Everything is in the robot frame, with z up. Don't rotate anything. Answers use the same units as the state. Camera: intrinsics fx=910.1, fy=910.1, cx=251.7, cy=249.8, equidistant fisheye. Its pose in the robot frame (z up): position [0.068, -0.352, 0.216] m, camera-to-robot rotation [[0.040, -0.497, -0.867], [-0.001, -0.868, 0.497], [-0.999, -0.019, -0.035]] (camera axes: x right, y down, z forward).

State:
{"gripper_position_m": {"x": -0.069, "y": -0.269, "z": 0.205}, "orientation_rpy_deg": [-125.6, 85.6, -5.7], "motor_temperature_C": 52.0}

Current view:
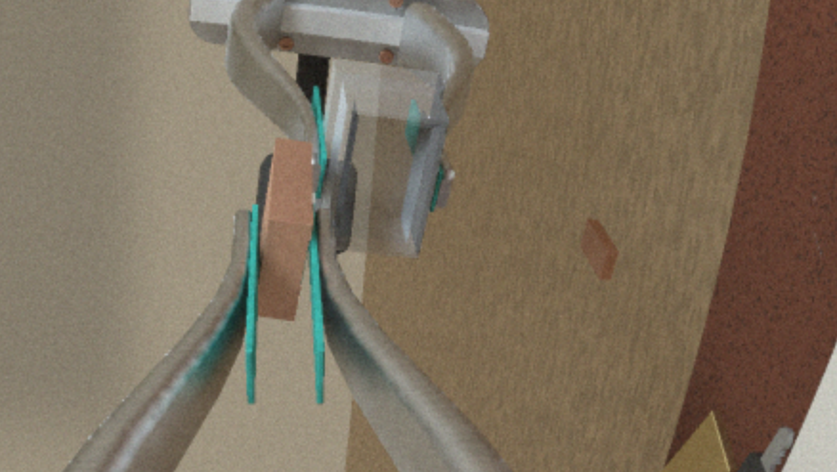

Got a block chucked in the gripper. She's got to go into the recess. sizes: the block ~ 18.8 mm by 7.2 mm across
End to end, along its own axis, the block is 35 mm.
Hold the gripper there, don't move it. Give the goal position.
{"x": -0.069, "y": -0.269, "z": 0.205}
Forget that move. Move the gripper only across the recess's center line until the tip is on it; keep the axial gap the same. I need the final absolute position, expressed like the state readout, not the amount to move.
{"x": -0.069, "y": -0.270, "z": 0.185}
